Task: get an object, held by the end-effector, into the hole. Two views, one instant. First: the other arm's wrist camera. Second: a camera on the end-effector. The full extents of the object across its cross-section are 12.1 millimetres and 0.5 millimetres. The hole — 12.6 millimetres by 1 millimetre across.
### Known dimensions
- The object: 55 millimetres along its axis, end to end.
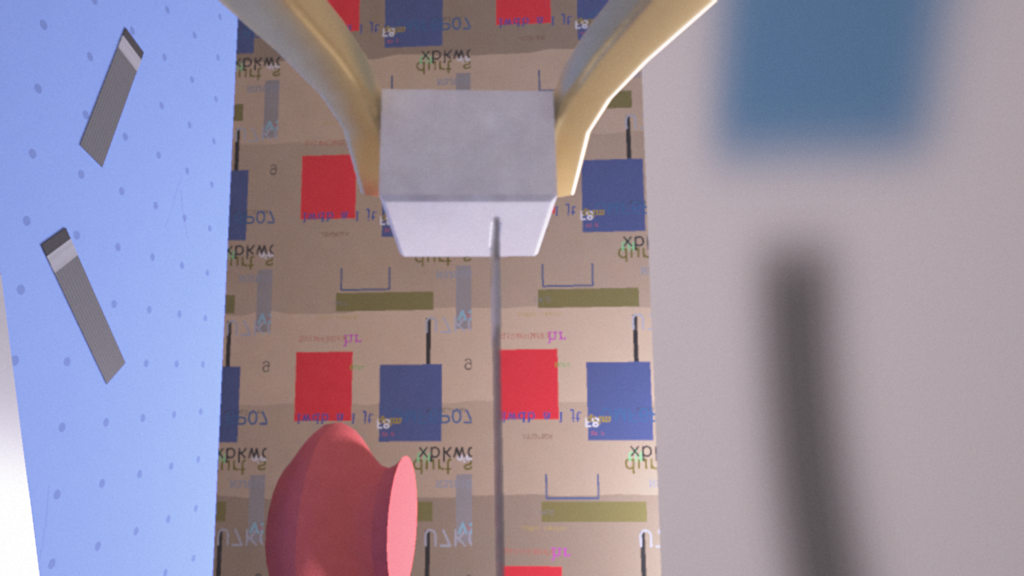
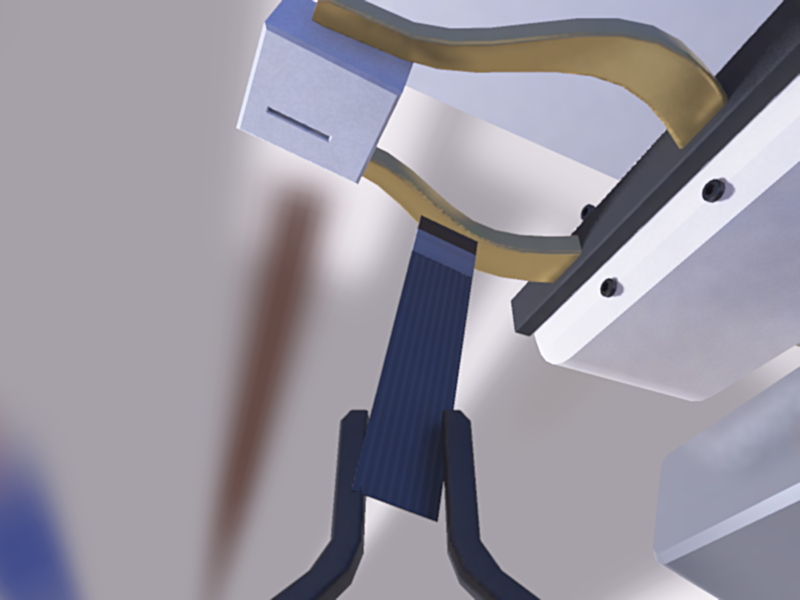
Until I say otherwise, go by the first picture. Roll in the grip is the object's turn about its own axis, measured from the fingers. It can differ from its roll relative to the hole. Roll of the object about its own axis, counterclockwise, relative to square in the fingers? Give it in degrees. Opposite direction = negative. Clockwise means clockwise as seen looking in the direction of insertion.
-24.1
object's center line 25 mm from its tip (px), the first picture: [498, 500]
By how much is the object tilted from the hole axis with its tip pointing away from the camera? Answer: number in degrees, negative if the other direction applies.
-0.2
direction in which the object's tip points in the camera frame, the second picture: [0.17, -0.71, 0.68]
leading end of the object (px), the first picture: [494, 237]
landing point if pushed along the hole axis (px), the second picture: [456, 193]
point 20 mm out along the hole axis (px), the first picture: [497, 366]
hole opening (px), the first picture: [494, 236]
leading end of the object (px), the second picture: [449, 229]
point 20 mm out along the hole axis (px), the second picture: [264, 185]
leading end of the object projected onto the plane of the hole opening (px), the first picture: [492, 134]
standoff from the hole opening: 11 mm
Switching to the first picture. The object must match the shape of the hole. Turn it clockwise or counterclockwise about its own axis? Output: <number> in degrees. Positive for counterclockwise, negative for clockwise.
0.0
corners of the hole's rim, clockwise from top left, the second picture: [268, 107], [329, 137], [328, 140], [267, 111]
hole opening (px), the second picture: [298, 124]
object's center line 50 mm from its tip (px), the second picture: [402, 469]
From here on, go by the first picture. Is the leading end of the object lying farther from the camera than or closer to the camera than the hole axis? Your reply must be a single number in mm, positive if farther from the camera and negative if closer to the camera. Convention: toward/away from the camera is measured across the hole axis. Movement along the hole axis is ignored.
-33
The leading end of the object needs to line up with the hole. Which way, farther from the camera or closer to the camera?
farther
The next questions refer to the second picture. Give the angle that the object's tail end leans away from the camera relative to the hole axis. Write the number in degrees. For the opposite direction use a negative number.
0.0
